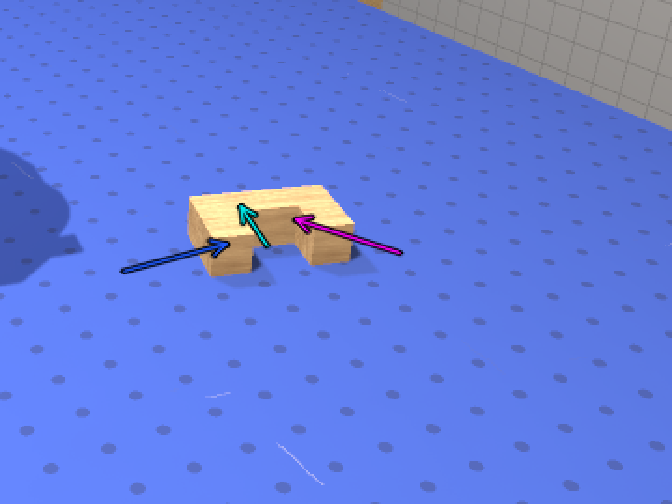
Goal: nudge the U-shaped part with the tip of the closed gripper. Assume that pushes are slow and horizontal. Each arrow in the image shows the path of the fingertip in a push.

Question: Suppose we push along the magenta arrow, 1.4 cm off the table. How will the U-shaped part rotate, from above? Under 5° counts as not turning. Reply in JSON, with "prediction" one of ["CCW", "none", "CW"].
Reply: {"prediction": "CCW"}
